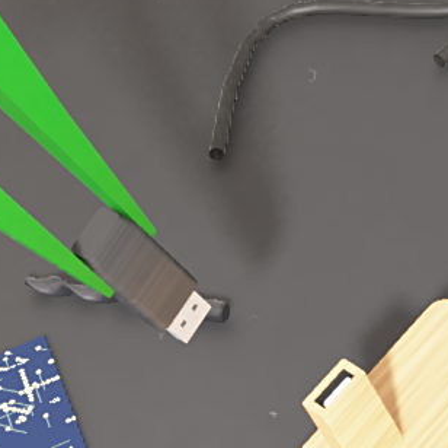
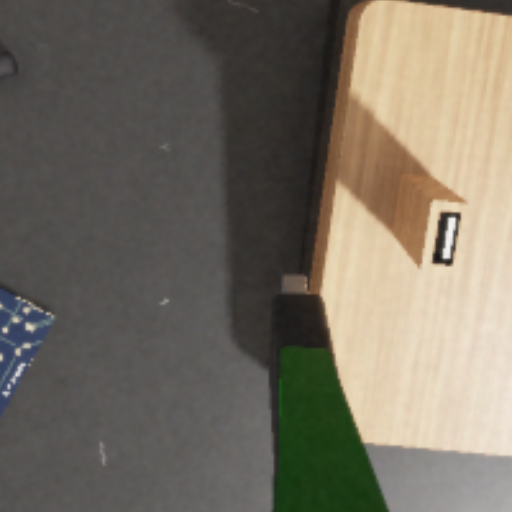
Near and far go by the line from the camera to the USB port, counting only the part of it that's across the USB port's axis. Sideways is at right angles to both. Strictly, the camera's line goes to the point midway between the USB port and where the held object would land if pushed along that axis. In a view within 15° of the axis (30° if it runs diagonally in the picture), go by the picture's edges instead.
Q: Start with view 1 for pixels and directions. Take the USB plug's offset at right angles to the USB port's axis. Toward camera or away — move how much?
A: 29.9 mm toward the camera.
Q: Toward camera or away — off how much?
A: 29.9 mm away from the camera.
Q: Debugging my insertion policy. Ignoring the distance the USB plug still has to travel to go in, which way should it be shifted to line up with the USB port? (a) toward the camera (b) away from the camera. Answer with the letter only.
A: a
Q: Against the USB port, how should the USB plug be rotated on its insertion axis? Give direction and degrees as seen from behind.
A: Clockwise 5°
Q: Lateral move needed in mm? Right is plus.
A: 21.7 mm
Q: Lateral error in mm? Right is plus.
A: -21.7 mm
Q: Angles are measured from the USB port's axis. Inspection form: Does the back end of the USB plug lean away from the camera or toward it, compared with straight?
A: The back end leans 3° toward the camera.
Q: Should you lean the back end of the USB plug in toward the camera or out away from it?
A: away
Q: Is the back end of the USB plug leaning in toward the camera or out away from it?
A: toward
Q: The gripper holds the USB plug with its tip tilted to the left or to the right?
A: The tip is tilted to the right.
